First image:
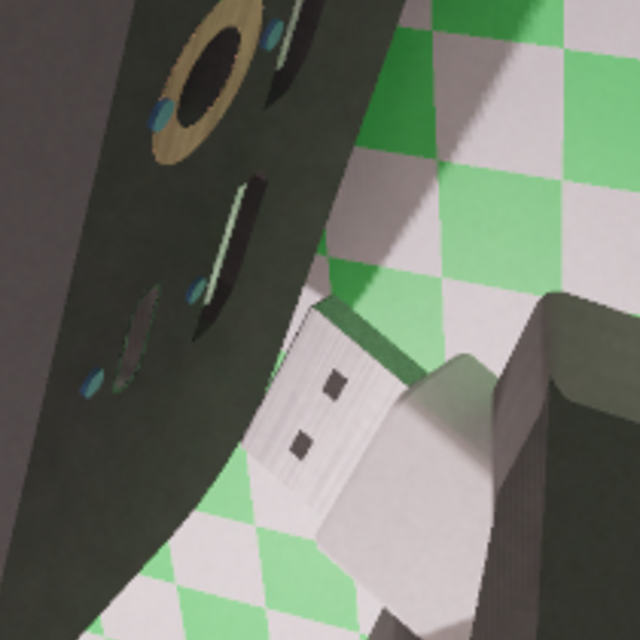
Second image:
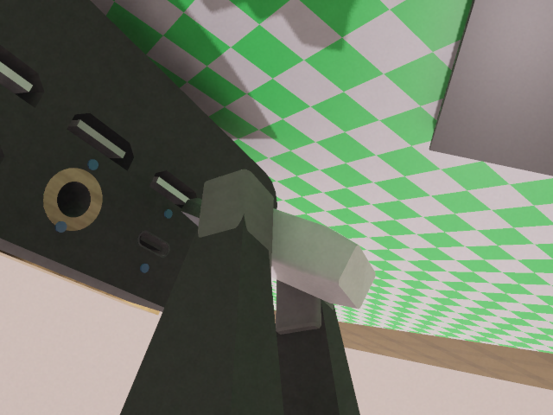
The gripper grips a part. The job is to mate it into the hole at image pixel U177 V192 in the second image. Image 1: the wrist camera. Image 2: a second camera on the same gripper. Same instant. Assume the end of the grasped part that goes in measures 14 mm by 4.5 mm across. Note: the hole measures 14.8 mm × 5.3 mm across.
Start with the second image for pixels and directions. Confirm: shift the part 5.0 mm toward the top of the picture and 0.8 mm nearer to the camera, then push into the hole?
No. Swing the part's rear end 10.6 degrees toward the top of the picture, pivoting on its tip. Turn it 4.2 degrees anticlockwise, as seen from its rear end. Then make that move, and guide it straight in.
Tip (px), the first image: (290, 365)
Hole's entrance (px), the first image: (232, 253)
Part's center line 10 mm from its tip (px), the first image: (396, 455)
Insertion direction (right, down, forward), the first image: [-0.86, -0.50, 0.06]
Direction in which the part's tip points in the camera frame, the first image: [-0.76, -0.64, 0.14]
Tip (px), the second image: (203, 217)
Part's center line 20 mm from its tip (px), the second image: (275, 246)
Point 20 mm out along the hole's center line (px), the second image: (246, 197)
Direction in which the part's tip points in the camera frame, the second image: [-0.79, -0.26, 0.56]
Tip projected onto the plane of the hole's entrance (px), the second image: (177, 214)
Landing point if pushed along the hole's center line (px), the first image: (193, 308)
